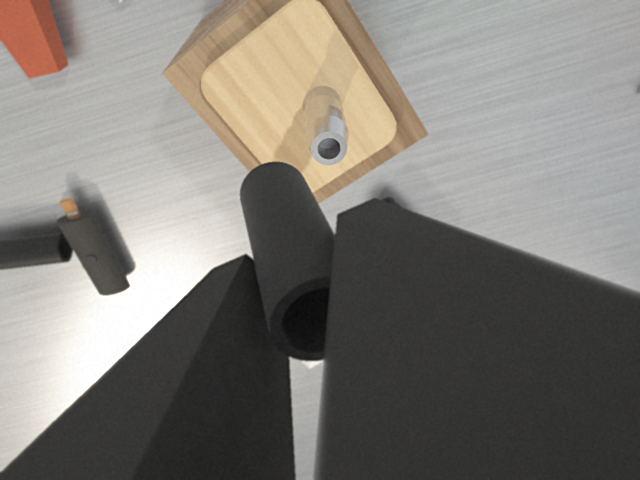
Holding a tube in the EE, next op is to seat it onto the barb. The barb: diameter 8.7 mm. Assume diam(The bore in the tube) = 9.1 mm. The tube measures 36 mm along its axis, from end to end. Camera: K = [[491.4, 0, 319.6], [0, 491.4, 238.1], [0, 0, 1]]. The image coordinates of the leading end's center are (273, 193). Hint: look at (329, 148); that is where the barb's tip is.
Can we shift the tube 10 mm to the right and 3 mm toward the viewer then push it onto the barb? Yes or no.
No. Swing the tube's back end 10° to the left and 5° away from the viewer, pivoting on its leading end. Then make that move, and guide it straight on.
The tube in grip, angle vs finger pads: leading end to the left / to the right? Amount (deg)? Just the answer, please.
11° left
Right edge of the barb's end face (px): (347, 148)
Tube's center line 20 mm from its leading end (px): (295, 251)
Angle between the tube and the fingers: 12°
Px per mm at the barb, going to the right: 5.3
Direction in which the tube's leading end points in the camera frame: [-0.23, -0.48, 0.85]
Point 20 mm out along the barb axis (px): (337, 203)
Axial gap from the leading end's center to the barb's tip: 10 mm
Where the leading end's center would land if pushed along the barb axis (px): (275, 167)
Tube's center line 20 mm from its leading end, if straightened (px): (270, 263)
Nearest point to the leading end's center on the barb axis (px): (333, 173)
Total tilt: 11°
